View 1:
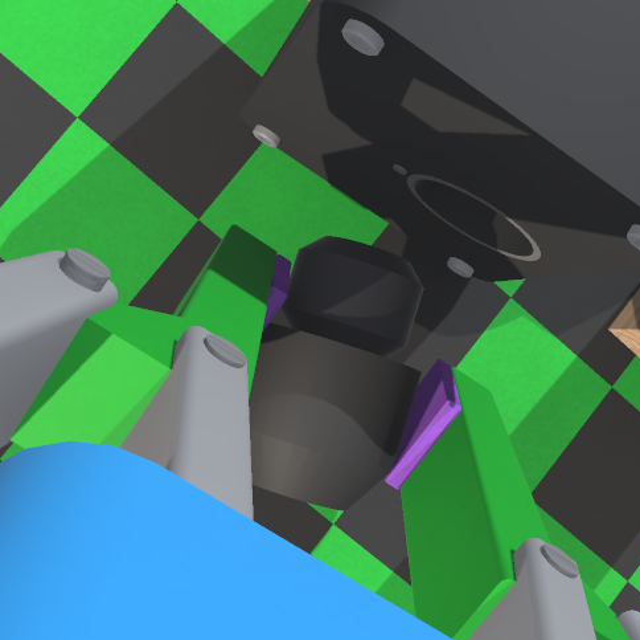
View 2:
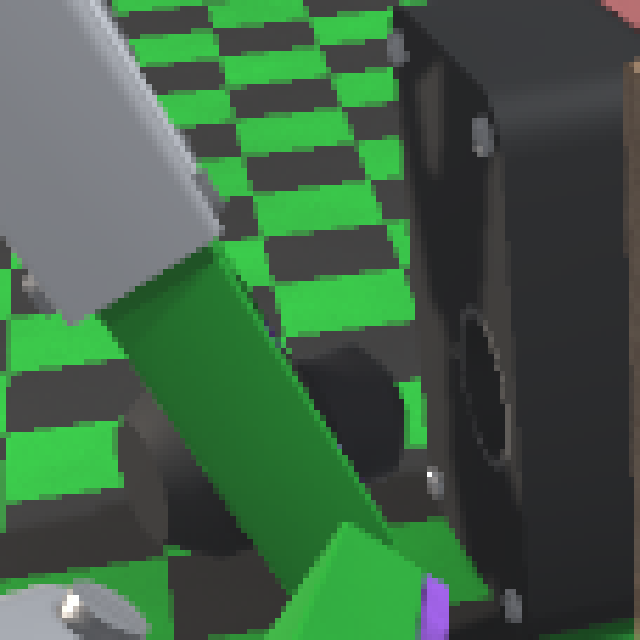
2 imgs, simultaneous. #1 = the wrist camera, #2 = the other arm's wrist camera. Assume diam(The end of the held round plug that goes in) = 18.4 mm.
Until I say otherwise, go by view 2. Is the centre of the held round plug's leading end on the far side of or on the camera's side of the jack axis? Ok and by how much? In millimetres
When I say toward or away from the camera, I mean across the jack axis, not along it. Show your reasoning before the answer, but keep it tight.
View 2: tip at (384, 405), jack at (483, 388)
View 1: tip at (366, 251), jack at (473, 218)
Let g be the gap along the axis, d the offset away from view 2's camera, and s the offset downward in view 2
s ≈ -0.2 mm
In view 2 it looks 13.5 mm out along the axis: 0.97 g + 0.24 d = 13.5
In view 1 it looks -10.3 mm across the axis (right is positive): -0.98 d + 0.22 s = -10.3
Solving: g = 11.3 mm, d = 10.5 mm
=> far side, 10.5 mm
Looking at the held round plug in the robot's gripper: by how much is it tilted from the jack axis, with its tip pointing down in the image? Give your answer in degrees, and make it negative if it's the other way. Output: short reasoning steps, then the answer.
Tip at (384, 405)
30 mm back along its center line: (179, 470)
If it were straight, that would be at (162, 448)
The difference has a component of 24.8 px down in the image
At about 7.86 px/mm, that's 24.8 / 7.86 = 3.2 mm
Its rear end leans asin(3.2 / 30) = 6° that way, so its tip points up in the image
=> -6
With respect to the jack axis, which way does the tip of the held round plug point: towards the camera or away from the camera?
away
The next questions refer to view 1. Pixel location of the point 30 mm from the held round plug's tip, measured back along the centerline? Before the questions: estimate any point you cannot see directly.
(302, 456)
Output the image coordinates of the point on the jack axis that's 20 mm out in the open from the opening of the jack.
(398, 340)
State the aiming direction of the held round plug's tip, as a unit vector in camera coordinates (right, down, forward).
[0.30, -0.95, 0.04]
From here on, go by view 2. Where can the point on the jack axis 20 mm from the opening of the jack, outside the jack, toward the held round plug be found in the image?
(334, 417)
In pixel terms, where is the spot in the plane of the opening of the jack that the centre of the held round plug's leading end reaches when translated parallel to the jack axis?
(464, 390)
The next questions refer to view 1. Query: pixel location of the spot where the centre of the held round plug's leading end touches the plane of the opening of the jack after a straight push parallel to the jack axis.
(408, 183)
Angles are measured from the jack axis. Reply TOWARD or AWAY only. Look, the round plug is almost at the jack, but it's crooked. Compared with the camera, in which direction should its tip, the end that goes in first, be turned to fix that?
AWAY
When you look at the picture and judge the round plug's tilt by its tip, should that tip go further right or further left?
The tip should go further right.
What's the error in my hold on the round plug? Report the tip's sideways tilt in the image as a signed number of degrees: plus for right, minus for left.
-14°
